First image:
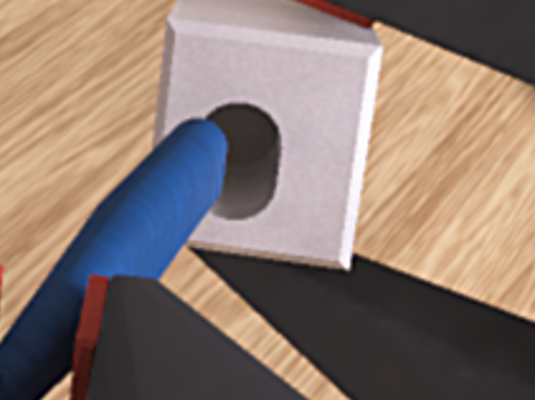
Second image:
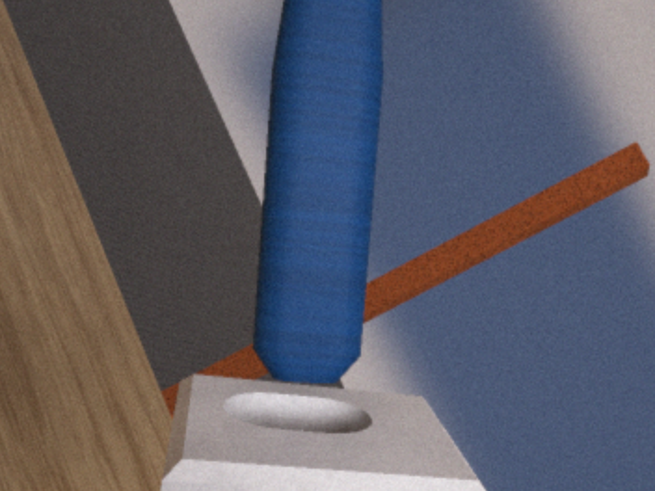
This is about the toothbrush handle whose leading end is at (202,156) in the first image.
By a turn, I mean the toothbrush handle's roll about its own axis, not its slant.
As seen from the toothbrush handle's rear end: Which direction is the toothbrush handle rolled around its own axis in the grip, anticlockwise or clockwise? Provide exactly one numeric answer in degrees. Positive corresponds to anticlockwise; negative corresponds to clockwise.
1
